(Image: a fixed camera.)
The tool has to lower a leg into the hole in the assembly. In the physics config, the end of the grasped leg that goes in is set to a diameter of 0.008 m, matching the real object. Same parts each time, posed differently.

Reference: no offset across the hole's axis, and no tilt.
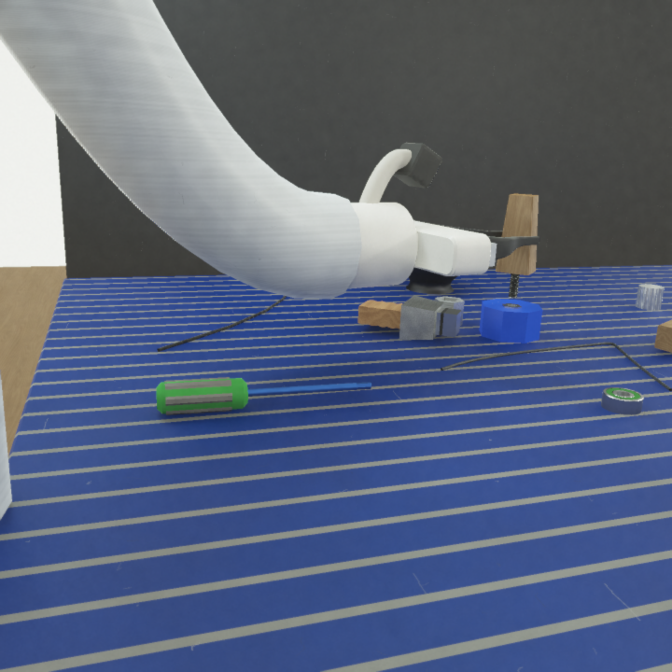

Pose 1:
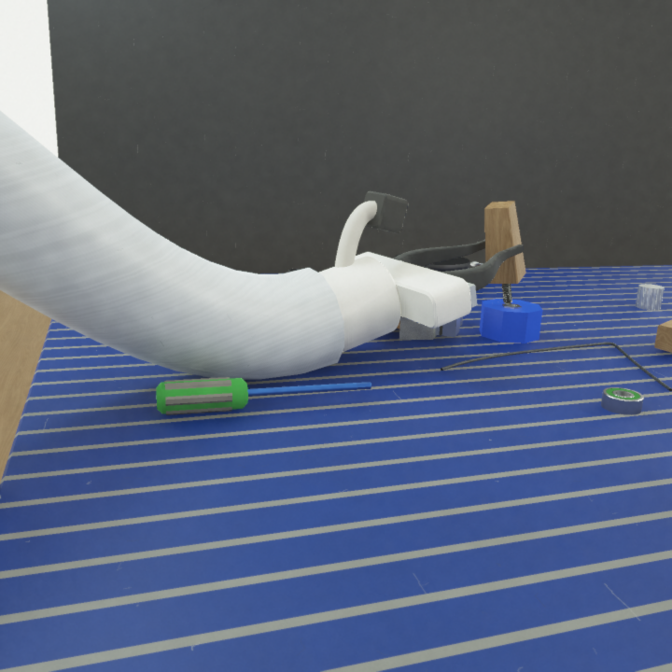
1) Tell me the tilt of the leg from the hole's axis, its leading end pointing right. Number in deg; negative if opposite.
+9.8
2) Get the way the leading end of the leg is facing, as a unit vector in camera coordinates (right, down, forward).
[0.17, 0.90, 0.39]

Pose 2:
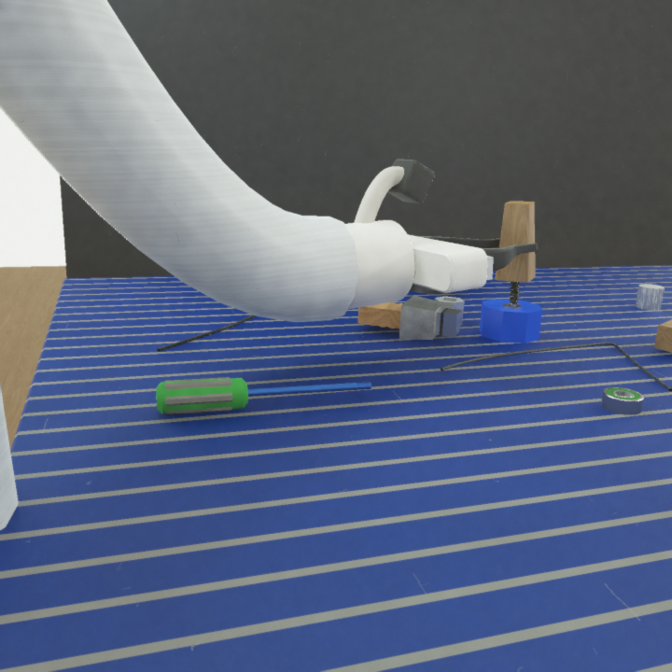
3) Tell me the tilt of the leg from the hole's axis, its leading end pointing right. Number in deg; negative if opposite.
+2.9
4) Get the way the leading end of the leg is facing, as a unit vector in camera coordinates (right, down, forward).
[0.02, 0.96, 0.28]

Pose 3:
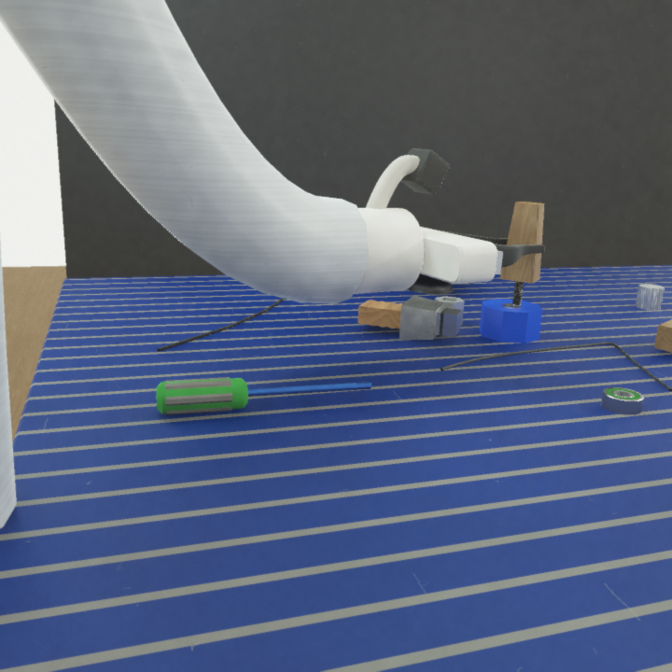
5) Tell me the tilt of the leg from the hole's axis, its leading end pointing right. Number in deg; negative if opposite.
-1.1
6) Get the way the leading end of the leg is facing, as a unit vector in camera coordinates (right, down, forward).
[-0.06, 0.96, 0.27]

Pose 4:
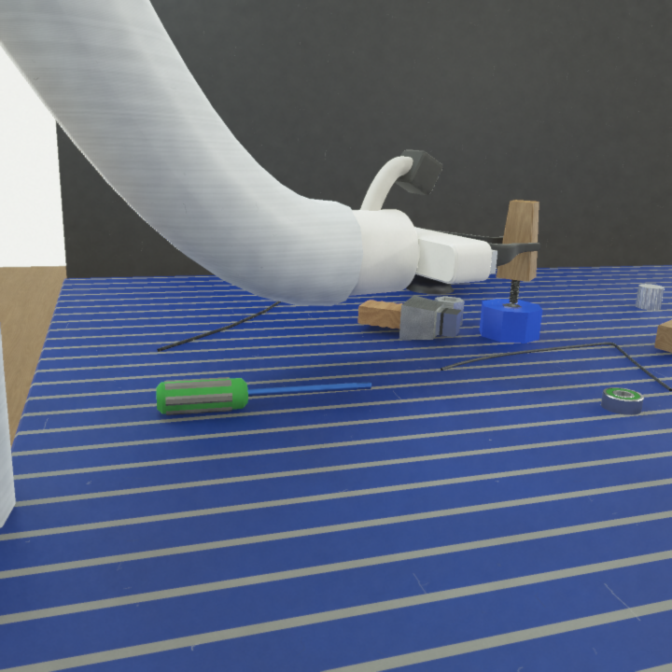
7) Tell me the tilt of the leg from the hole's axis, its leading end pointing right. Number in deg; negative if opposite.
0.0
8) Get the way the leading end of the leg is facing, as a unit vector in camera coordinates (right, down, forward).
[-0.04, 0.96, 0.27]

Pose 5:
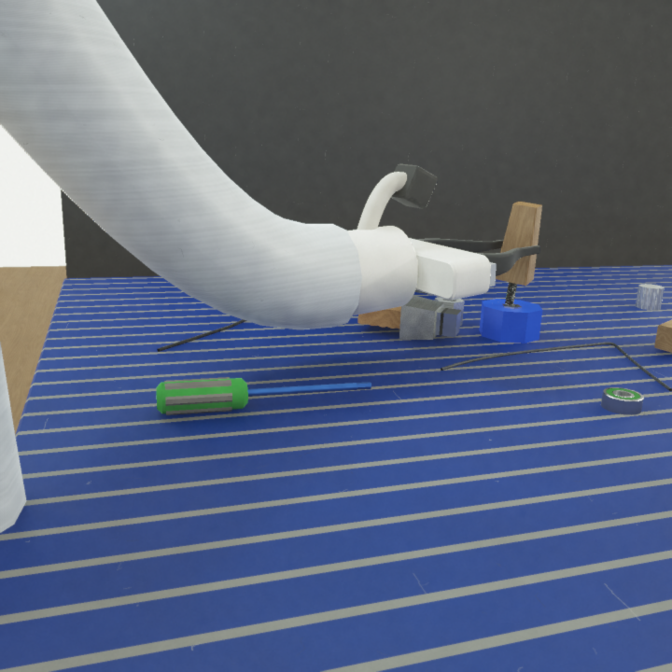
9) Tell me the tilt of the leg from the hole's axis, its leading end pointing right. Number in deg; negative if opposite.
-4.2
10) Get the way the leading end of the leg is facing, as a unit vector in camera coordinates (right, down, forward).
[-0.09, 0.93, 0.35]

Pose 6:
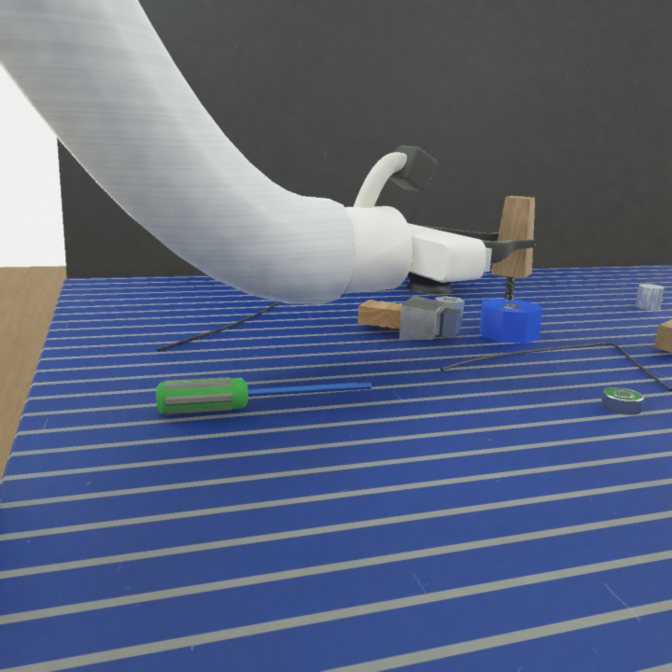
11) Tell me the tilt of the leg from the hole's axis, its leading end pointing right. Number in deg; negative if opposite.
-0.3
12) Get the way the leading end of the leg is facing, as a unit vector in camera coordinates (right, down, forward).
[-0.04, 0.96, 0.29]

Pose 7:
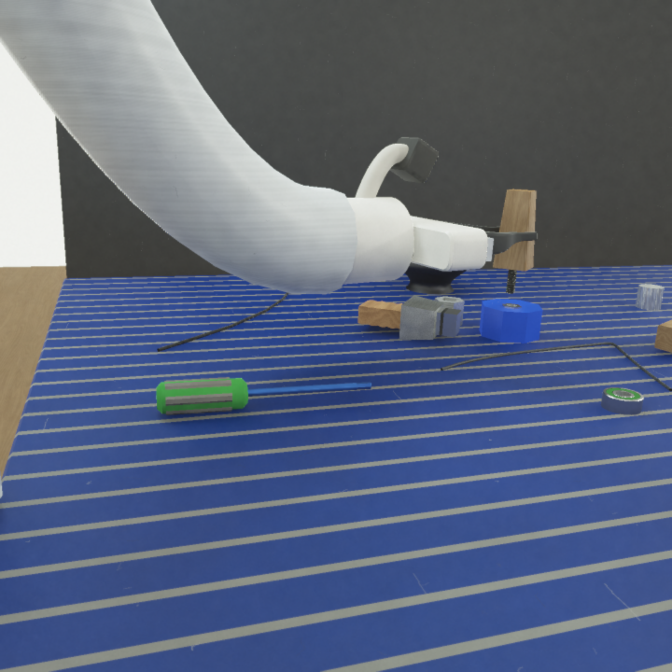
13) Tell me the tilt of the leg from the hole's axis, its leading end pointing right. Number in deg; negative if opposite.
-0.2
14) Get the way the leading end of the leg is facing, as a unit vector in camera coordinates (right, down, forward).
[-0.04, 0.96, 0.27]
